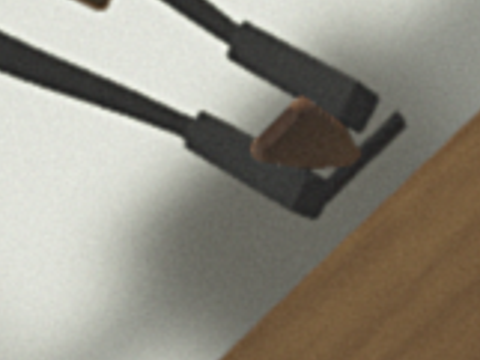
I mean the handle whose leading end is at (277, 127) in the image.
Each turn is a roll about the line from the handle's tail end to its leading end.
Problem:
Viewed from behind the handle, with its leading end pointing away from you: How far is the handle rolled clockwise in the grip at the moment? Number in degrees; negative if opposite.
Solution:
-18

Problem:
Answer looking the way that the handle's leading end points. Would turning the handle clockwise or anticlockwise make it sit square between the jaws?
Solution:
Clockwise

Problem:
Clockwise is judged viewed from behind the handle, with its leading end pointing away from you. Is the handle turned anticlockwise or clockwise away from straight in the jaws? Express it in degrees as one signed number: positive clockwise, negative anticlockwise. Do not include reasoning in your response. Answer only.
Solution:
-18
